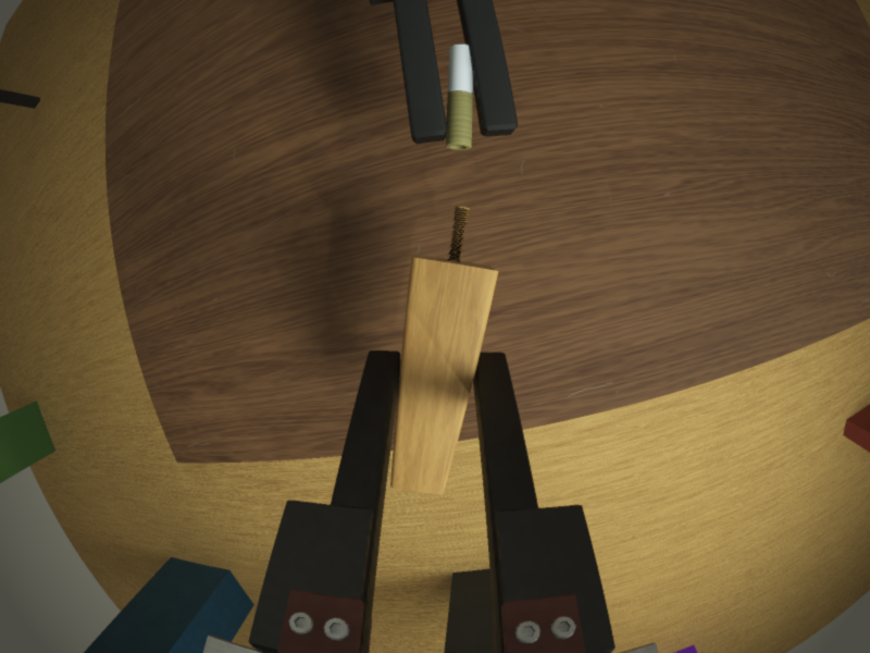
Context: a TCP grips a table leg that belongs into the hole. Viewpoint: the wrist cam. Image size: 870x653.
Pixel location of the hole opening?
(458, 147)
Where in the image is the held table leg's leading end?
(462, 207)
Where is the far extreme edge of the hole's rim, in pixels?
(458, 149)
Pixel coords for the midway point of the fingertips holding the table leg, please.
(436, 360)
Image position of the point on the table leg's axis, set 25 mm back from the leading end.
(452, 269)
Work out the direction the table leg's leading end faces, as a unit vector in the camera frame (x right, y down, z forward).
[0.15, -0.96, -0.23]
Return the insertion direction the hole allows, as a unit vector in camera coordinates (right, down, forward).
[0.04, -0.97, -0.23]
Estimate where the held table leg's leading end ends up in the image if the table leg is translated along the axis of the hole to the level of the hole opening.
(464, 148)
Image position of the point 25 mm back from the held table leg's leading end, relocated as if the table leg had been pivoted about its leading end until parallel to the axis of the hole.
(459, 269)
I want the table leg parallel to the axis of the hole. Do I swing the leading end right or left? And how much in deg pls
6.4 degrees left
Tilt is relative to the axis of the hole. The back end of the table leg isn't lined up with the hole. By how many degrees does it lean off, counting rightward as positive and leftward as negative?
-6.4°
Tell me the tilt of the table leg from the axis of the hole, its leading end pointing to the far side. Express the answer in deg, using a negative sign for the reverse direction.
0.4
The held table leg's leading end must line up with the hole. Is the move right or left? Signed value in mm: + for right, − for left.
-2.5
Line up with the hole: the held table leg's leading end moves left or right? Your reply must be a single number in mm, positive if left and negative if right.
2.5
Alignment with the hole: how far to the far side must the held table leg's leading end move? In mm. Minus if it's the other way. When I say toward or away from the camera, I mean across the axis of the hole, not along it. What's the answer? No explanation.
-2.1
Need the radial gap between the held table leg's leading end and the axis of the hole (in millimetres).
3.3
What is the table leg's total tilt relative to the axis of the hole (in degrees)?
6.4
